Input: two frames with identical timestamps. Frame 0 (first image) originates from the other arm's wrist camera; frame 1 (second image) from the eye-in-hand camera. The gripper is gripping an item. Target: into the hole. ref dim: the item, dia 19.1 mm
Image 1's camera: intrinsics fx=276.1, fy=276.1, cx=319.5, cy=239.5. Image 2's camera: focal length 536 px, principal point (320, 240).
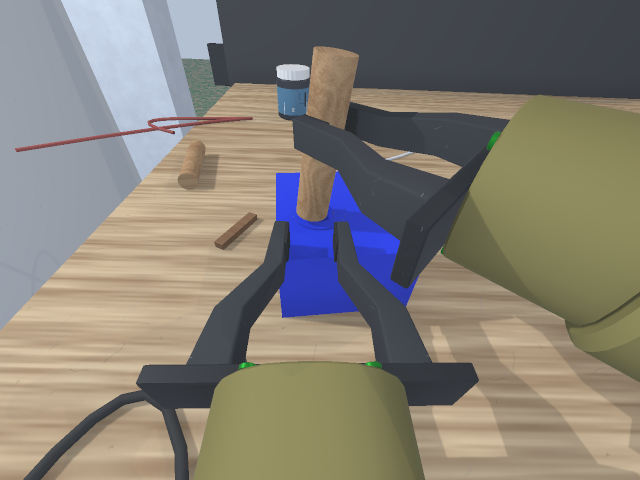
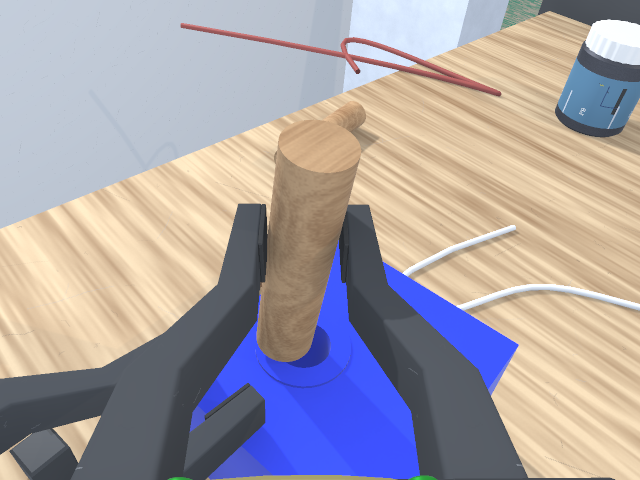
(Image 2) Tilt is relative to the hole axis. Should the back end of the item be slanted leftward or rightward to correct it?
It should be slanted leftward.
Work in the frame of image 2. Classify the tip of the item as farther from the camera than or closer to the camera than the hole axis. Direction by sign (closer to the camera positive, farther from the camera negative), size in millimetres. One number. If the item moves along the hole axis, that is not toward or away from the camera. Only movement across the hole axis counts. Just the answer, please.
0.2
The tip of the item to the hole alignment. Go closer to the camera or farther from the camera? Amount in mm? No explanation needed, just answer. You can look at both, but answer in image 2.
farther, 0.2 mm
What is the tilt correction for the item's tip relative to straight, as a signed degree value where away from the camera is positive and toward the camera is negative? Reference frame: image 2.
-4°
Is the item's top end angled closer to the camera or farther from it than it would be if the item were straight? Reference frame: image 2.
It's angled closer to the camera.
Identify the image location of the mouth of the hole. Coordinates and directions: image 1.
(319, 212)
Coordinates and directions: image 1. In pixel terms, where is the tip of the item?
(311, 211)
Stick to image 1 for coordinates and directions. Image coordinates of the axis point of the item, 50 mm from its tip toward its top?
(324, 129)
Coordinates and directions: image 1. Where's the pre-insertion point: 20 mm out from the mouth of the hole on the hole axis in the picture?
(320, 184)
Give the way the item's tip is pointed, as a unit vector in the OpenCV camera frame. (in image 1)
[-0.14, 0.73, 0.66]
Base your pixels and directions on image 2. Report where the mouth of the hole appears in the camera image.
(303, 343)
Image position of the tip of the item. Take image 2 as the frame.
(284, 336)
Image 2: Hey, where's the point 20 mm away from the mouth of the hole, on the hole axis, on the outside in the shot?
(306, 306)
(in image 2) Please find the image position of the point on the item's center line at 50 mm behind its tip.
(302, 239)
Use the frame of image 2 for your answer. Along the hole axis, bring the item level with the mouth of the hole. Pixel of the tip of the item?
(284, 343)
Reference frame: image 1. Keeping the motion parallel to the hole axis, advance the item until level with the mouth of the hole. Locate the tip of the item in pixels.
(311, 216)
